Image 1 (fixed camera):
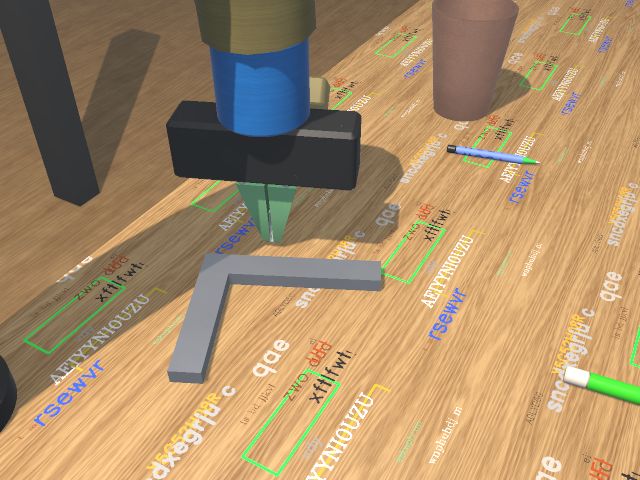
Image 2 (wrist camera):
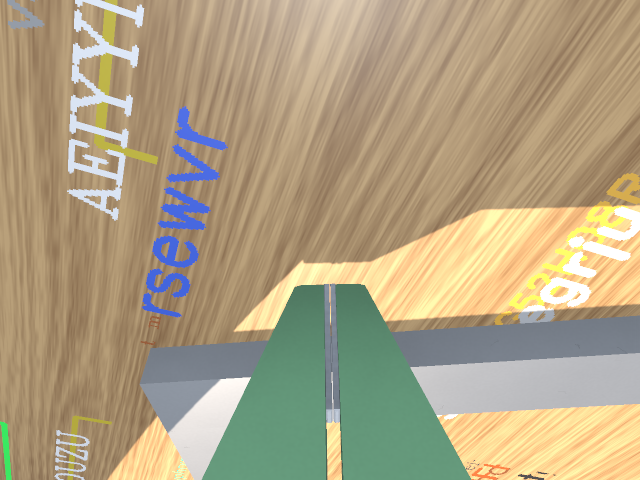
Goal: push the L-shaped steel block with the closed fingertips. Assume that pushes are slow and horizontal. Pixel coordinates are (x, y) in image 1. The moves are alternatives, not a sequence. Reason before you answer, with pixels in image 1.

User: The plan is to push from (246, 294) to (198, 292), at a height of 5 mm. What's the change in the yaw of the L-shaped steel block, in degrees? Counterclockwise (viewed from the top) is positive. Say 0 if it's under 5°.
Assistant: Center of mass: (256, 292)
Looking along the push, its line passes 2 mm left of the center of mass.
That leaves almost no lever to turn it.
Answer: 0

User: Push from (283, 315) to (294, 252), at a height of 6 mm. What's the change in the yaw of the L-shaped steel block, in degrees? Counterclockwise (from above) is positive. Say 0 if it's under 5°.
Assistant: Center of mass: (256, 292)
Looking along the push, its line passes 24 mm right of the center of mass.
Pushing on the right turns it counterclockwise.
Answer: 14
